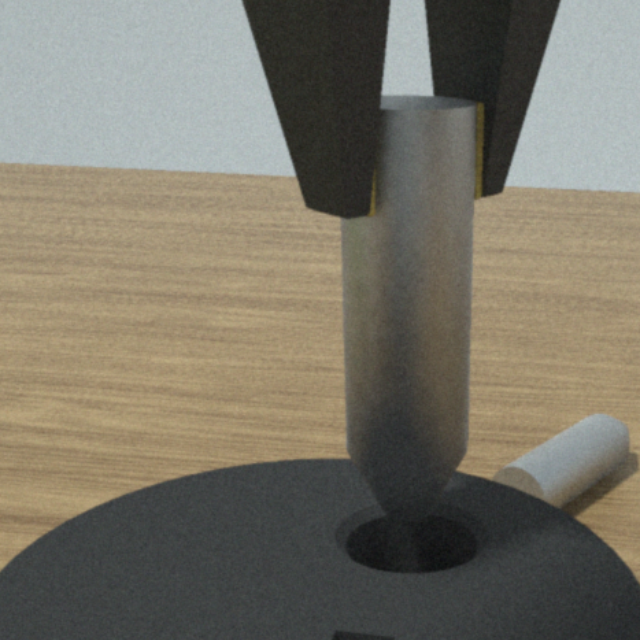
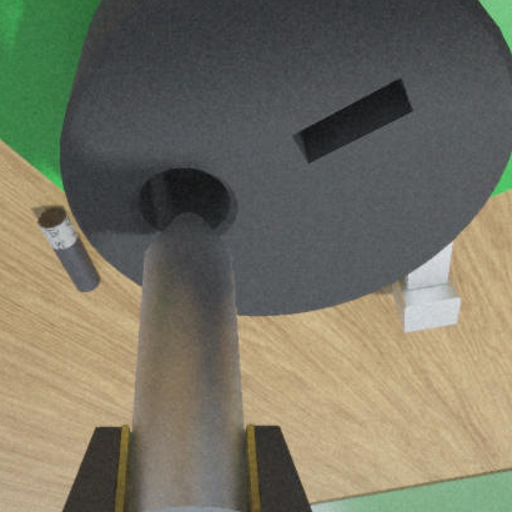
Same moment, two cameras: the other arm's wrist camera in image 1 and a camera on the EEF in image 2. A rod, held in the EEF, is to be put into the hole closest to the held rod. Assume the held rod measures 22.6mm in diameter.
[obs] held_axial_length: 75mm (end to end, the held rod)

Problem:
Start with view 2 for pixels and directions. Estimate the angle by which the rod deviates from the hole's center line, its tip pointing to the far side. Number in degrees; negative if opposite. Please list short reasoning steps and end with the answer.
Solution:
If it were straight, the rod would be seen about 45° from end-on
It's seen about 45° from end-on
Its tail end leans 45 - 45 = 0°
So: 0
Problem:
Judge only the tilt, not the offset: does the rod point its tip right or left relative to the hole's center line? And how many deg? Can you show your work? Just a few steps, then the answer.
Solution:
Tip at (188, 223)
50 mm back along its center line: (188, 394)
If it were straight, that would be at (187, 394)
The difference has a component of 0.5 px right
At about 4.74 px/mm, that's 0.5 / 4.74 = 0.1 mm
Its tail end leans asin(0.1 / 50) = 0° that way
So: 0°
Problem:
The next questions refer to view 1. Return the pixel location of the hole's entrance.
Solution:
(412, 534)
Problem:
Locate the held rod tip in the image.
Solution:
(407, 511)
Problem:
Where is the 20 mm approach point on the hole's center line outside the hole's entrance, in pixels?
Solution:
(412, 439)
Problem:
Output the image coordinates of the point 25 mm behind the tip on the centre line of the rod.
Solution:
(407, 388)
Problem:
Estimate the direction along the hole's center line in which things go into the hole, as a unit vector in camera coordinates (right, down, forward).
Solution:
[-0.02, 0.92, 0.40]
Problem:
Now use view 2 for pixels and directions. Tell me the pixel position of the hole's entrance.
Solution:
(184, 209)
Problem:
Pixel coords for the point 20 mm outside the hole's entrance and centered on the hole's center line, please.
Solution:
(183, 265)
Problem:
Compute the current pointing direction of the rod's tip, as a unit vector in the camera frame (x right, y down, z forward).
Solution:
[-0.03, -0.81, 0.58]
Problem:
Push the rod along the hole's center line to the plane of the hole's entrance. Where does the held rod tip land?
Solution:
(188, 209)
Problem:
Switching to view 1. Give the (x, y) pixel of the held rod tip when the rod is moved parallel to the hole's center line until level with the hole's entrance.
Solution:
(407, 536)
